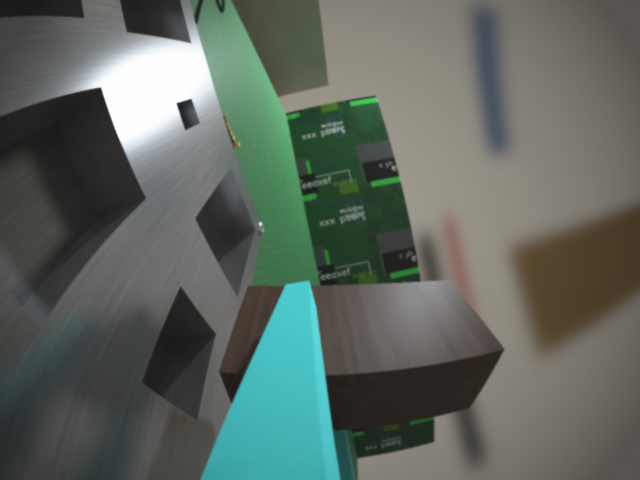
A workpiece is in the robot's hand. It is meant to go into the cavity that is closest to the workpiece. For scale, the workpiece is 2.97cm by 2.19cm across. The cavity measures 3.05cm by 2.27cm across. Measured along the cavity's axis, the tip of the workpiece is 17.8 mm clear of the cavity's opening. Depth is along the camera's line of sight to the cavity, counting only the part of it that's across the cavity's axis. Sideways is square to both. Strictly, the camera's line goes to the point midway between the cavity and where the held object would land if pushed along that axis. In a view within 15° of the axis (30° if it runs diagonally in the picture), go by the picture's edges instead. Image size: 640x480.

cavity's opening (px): (185,353)
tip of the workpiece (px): (243,354)
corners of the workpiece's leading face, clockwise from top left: (247,285), (257,344), (241,428), (218,371)
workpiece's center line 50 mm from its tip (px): (441,345)
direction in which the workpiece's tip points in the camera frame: [-1.00, 0.01, -0.04]
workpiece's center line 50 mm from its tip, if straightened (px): (451,316)
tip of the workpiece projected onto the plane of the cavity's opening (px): (184,357)
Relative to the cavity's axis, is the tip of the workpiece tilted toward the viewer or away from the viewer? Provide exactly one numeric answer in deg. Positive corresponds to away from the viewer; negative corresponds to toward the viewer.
-11
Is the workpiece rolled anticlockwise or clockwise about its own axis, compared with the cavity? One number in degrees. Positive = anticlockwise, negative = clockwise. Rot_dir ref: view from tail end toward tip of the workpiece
-12
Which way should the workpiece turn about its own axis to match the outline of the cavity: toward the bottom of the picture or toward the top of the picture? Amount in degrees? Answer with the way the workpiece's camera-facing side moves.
down, 12 deg
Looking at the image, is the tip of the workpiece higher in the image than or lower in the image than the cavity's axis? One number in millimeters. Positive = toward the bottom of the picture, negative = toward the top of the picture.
1.1
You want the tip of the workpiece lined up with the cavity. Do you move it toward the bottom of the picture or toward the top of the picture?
up
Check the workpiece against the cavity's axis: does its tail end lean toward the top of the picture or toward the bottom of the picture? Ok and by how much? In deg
down, 8 deg
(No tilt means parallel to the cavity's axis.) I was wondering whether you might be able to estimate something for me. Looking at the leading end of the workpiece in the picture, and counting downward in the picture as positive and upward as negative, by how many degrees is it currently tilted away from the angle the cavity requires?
-8°
